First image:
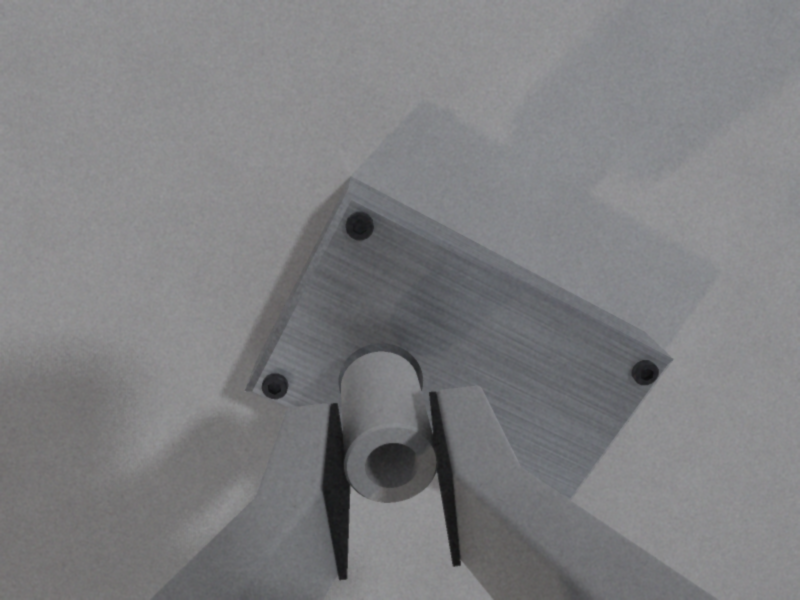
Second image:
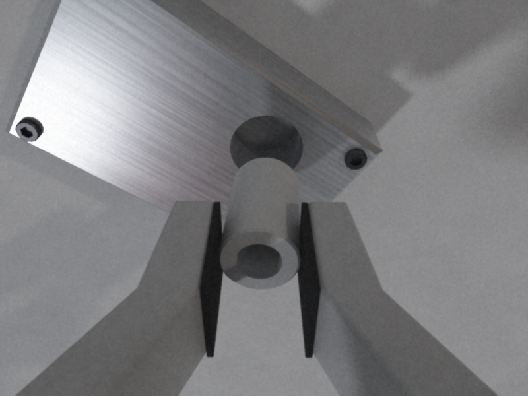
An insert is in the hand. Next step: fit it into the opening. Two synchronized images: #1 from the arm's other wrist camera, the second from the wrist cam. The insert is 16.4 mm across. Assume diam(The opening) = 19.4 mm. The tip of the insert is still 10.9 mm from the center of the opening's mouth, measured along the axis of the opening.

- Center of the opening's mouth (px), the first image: (381, 382)
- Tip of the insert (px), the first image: (379, 386)
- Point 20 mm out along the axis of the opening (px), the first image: (382, 427)
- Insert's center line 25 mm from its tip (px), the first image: (390, 456)
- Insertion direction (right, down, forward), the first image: [-0.04, -0.33, 0.94]
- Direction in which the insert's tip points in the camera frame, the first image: [-0.10, -0.37, 0.92]
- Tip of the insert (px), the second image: (266, 186)
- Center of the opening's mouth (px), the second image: (266, 149)
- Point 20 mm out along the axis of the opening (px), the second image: (266, 193)
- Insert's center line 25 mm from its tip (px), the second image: (259, 252)
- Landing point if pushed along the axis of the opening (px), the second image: (265, 163)
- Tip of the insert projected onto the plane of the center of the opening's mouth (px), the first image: (379, 364)
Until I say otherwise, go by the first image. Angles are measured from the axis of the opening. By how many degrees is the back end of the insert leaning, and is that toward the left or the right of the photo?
3.3°, toward the right.
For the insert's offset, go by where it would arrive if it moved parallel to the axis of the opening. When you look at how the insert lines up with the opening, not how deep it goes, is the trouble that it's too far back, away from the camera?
No
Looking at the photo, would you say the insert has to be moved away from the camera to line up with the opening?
Yes
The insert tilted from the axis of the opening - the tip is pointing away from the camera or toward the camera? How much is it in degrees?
Toward, 2.1 degrees
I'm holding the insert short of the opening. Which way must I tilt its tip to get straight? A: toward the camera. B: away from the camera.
B
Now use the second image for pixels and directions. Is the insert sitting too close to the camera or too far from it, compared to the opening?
Too far
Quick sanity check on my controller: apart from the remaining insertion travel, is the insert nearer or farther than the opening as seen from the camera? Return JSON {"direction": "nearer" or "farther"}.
{"direction": "farther"}
